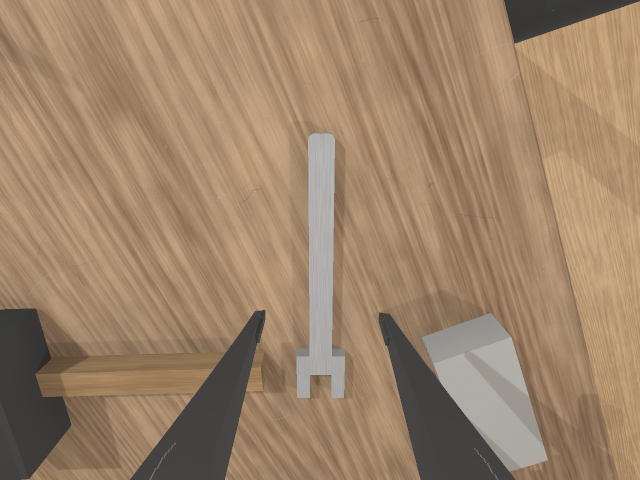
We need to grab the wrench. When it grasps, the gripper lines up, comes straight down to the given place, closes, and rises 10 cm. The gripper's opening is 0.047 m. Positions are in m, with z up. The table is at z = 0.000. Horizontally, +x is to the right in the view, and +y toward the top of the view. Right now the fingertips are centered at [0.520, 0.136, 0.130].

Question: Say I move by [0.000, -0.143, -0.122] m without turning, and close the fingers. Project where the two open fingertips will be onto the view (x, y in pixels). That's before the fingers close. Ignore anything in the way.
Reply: [292, 392] and [348, 393]

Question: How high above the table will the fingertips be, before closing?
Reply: 0.008 m

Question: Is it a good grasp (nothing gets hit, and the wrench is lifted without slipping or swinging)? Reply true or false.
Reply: false
